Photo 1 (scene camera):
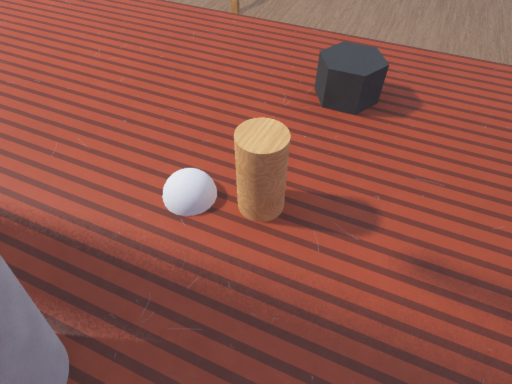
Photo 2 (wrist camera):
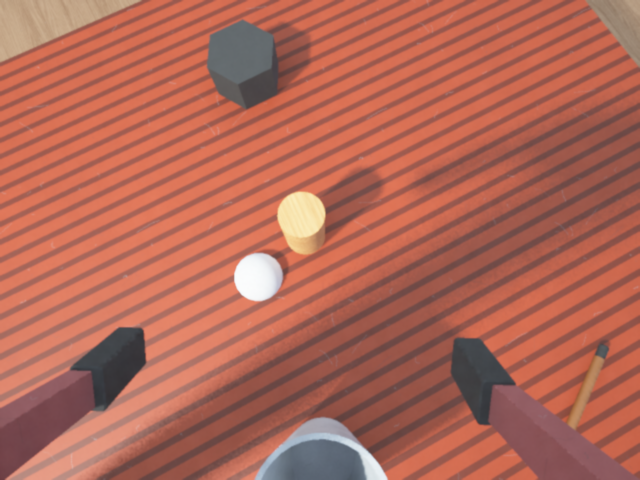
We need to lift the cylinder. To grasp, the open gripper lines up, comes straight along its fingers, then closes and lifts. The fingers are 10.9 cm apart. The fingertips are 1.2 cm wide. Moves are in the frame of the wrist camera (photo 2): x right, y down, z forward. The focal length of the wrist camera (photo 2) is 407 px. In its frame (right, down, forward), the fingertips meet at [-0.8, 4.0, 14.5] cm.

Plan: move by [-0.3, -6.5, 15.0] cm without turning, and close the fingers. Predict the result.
It's held firmly, and lifts cleanly.

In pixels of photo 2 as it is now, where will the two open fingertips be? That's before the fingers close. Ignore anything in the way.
[229, 203] and [379, 207]

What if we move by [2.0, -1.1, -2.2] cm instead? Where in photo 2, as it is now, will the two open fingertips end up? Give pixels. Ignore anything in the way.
[180, 327] and [542, 338]

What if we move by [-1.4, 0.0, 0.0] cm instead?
[107, 346] and [412, 356]
